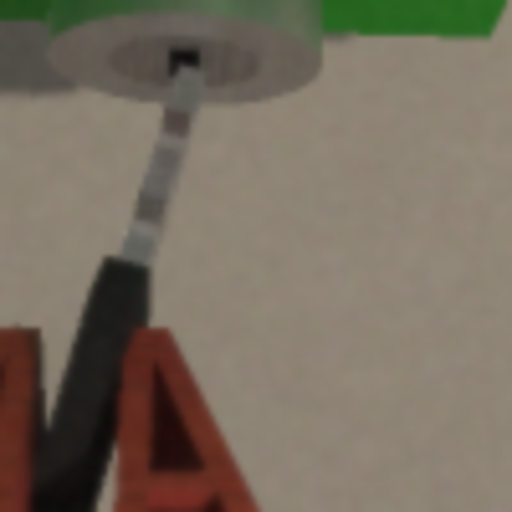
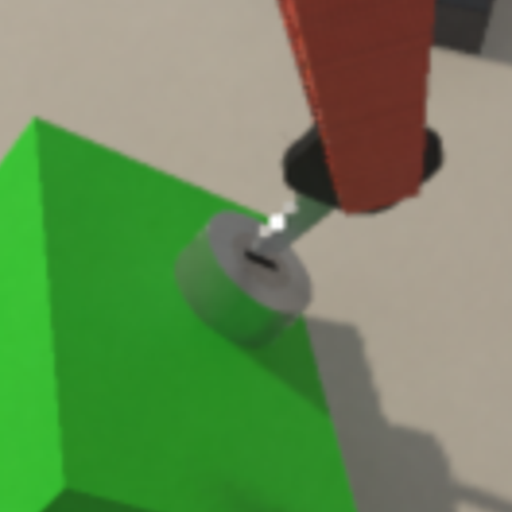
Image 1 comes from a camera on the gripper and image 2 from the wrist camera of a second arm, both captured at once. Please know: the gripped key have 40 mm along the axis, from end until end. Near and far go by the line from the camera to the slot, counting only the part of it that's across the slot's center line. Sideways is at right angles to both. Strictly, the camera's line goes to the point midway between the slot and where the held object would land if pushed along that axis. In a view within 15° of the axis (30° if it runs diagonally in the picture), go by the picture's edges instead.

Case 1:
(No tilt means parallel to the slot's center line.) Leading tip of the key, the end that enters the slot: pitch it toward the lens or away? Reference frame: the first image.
Toward the lens
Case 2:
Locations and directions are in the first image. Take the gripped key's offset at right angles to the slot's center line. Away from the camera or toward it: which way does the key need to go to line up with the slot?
away
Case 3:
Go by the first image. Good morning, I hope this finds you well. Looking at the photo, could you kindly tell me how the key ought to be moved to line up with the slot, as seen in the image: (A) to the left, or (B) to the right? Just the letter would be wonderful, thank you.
A
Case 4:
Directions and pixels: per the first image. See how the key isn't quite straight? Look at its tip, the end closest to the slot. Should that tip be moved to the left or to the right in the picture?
Left
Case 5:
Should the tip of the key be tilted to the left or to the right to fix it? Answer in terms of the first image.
The tip should be tilted to the left.
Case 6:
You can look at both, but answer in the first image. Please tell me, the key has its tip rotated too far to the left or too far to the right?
Too far to the right.
